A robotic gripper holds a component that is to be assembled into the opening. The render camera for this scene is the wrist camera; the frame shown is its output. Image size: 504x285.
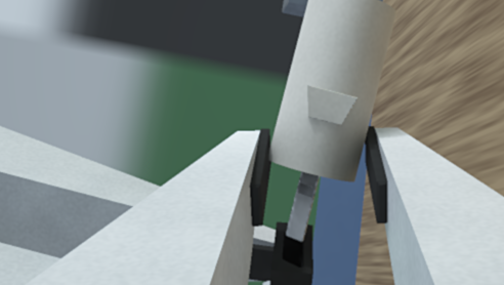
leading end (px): [294, 233]
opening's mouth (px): [293, 246]
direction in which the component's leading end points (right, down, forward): [-0.25, 0.96, -0.09]
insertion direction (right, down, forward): [-0.10, 0.97, 0.22]
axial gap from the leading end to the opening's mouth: 2.6 mm
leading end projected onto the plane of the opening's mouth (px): [293, 246]

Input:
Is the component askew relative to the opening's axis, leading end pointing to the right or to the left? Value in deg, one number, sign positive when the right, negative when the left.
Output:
-8

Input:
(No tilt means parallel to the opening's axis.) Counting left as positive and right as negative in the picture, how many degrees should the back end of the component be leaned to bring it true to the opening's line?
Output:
8°

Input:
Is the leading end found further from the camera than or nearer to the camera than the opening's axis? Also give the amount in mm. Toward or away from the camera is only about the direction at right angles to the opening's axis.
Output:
nearer, 0.1 mm

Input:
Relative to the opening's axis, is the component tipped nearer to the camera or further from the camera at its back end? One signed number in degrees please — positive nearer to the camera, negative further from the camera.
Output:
-18

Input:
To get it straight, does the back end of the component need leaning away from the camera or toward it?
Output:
Toward the camera

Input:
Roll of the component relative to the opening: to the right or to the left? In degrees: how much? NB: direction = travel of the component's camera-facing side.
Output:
left, 3 degrees
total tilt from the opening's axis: 20 degrees
